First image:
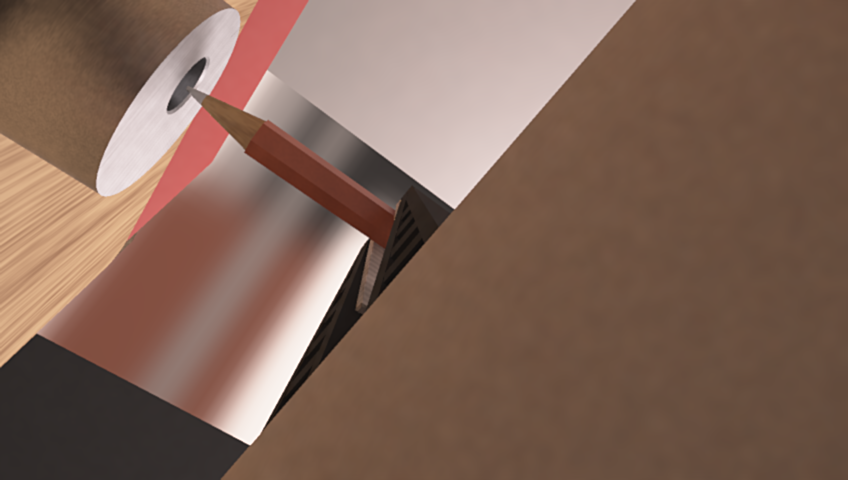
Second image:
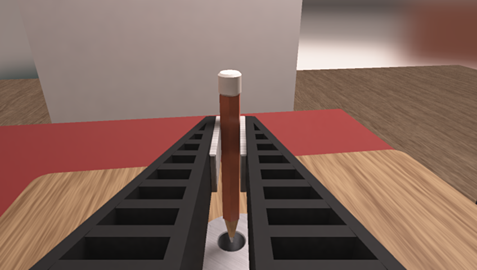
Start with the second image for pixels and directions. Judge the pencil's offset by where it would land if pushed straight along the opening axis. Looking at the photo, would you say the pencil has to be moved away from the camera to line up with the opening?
Yes

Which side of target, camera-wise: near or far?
Near.
